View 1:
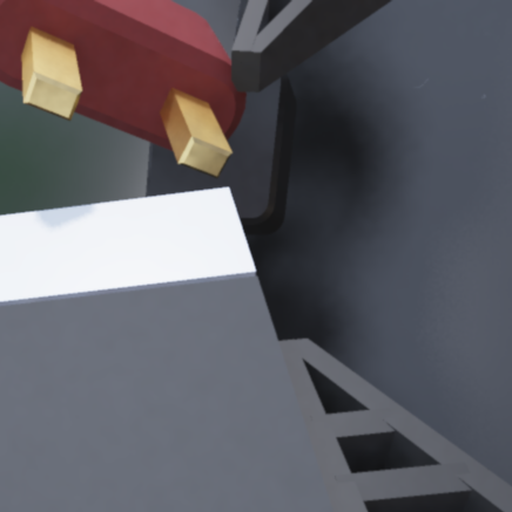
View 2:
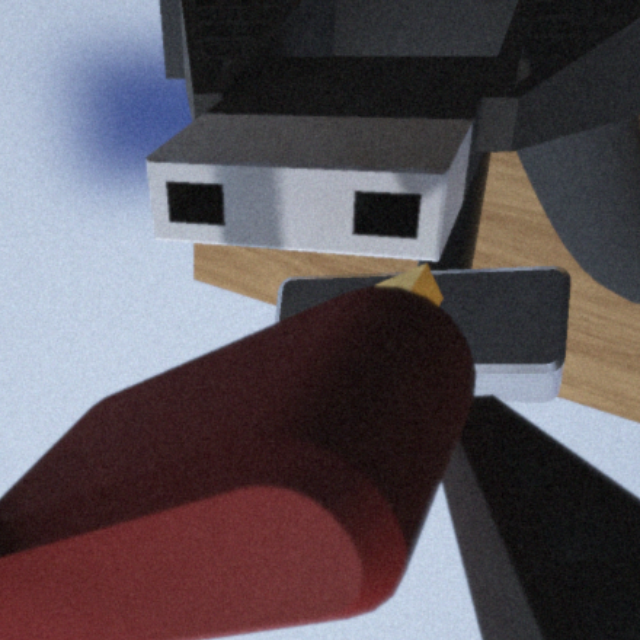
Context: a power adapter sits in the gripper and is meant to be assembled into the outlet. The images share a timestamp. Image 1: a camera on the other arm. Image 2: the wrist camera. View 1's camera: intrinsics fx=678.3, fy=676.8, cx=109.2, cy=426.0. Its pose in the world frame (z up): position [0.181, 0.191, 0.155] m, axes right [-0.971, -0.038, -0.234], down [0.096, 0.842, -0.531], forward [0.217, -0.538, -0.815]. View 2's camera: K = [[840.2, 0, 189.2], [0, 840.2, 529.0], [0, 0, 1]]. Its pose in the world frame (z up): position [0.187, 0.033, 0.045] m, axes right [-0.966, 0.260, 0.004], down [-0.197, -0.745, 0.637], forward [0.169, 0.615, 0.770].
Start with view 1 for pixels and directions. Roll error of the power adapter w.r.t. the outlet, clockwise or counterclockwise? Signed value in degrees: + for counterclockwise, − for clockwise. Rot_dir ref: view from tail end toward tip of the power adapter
30

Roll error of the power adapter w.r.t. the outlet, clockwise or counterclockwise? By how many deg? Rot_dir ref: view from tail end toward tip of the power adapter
Counterclockwise, 30°

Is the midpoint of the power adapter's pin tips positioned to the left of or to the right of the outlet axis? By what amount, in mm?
Right, 5.5 mm

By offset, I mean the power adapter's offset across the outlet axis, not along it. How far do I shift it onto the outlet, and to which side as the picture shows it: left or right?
5.5 mm to the left

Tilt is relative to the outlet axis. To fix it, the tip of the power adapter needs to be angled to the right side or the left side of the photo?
It needs to be angled to the left side.

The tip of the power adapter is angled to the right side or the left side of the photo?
It is angled to the right side.

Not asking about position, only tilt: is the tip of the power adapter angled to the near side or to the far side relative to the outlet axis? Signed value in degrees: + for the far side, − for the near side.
0

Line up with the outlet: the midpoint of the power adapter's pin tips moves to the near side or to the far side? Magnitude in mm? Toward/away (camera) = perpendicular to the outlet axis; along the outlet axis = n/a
Far side, 10.4 mm

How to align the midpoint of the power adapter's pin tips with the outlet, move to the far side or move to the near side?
Far side

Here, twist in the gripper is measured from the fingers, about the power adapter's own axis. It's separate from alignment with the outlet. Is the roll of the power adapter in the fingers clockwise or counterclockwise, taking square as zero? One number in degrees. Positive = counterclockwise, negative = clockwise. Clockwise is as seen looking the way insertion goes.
28

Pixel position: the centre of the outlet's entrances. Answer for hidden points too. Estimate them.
(101, 234)

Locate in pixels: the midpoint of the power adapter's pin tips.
(132, 130)

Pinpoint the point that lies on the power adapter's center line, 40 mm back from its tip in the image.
(103, 28)

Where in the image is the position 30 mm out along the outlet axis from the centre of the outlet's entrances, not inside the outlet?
(94, 134)

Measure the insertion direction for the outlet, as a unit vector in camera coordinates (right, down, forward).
[0.04, 0.74, -0.67]

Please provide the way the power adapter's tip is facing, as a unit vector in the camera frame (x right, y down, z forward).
[0.10, 0.73, -0.68]

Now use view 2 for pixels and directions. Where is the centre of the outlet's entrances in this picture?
(287, 209)

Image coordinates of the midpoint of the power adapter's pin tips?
(317, 327)

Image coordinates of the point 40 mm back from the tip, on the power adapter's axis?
(156, 549)

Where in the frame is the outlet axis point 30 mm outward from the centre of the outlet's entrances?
(186, 330)

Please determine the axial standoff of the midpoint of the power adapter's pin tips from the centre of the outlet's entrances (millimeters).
7.0 mm

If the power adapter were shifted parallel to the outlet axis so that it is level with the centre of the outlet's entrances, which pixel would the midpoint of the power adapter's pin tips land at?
(333, 300)

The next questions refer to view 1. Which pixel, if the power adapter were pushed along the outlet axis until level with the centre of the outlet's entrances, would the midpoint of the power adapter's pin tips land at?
(136, 155)
